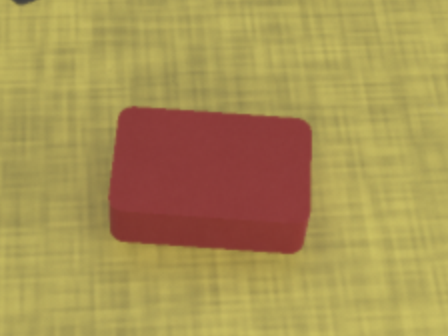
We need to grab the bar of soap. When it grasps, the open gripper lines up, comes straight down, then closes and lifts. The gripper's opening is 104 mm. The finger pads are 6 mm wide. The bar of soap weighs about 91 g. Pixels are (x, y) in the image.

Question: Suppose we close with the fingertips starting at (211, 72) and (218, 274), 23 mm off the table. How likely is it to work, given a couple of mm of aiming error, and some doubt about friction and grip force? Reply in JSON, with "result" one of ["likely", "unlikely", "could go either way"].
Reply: {"result": "could go either way"}
